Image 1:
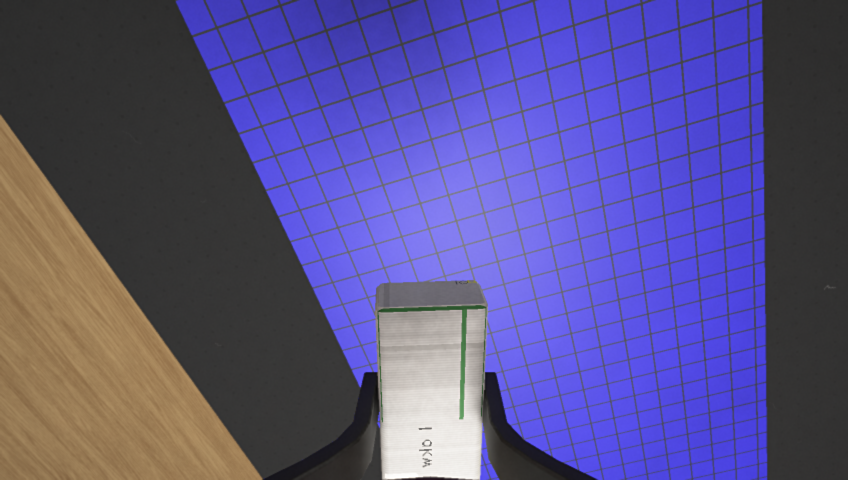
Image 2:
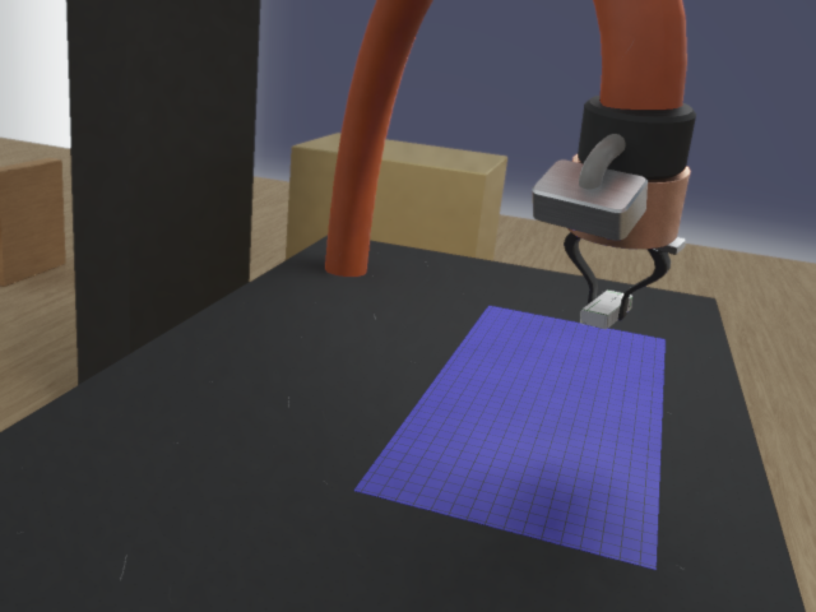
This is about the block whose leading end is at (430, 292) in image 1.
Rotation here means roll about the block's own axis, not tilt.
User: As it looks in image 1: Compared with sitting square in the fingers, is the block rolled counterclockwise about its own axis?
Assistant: Yes
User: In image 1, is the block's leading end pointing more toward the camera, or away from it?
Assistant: Toward
